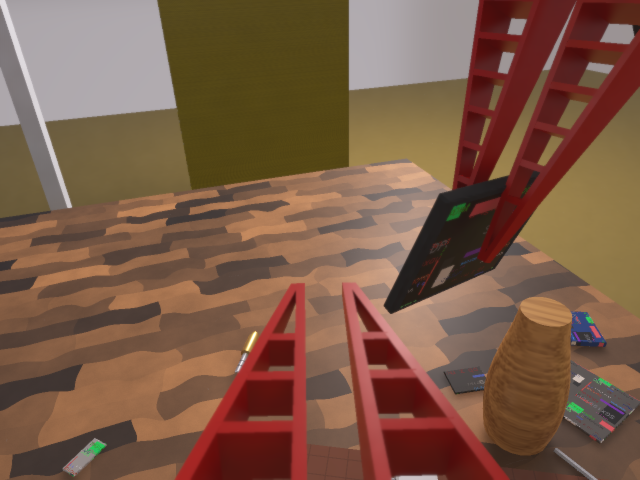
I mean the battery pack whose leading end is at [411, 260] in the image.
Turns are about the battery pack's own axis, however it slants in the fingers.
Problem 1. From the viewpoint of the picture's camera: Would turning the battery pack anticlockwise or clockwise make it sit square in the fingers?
Anticlockwise
